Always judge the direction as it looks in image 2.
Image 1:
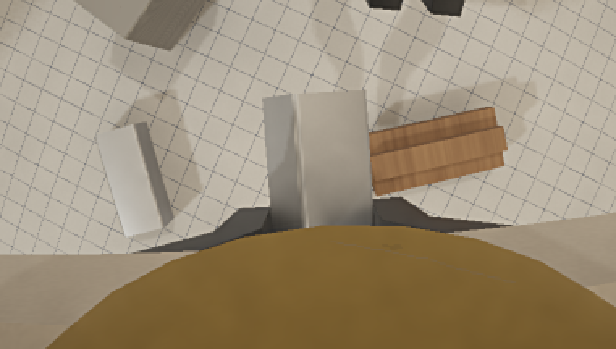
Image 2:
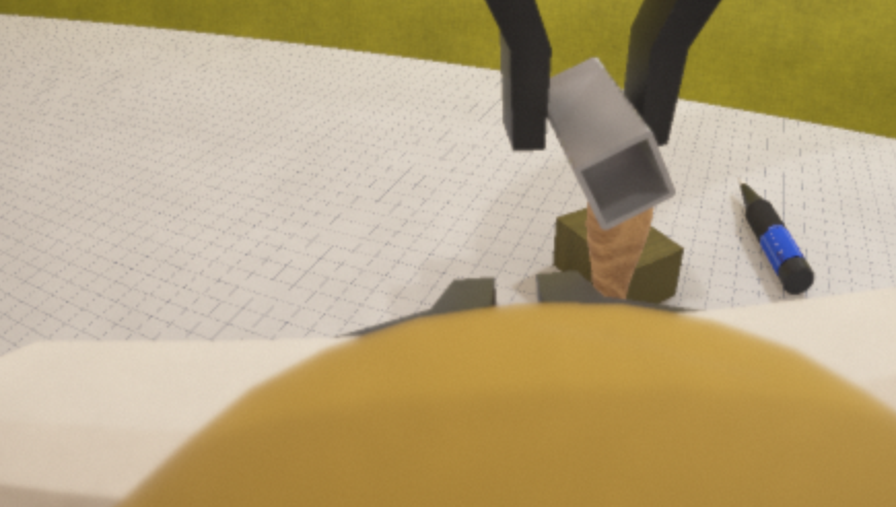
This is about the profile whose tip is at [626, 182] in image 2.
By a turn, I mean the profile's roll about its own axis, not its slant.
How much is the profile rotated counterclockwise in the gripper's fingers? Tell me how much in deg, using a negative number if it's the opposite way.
28
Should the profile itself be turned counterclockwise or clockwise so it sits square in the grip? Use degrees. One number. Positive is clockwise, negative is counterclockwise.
28
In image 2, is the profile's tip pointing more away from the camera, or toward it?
toward
